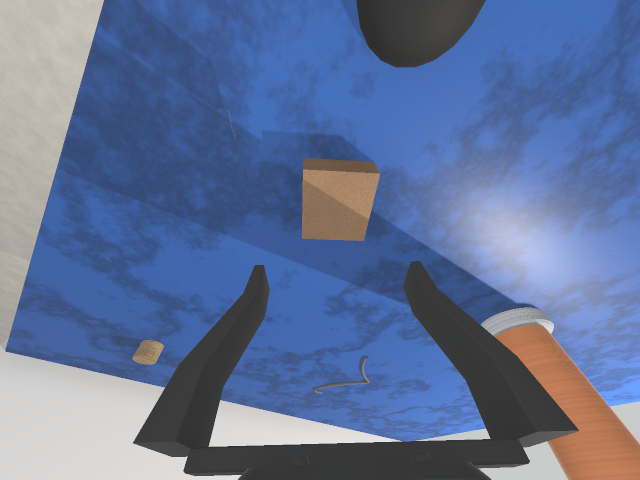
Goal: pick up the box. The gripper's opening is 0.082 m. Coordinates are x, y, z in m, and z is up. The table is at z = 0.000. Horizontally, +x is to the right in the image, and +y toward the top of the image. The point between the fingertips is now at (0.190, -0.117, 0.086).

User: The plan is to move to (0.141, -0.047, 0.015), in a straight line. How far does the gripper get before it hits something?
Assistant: All the way

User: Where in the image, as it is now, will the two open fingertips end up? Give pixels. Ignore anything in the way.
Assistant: (189, 118) and (320, 115)
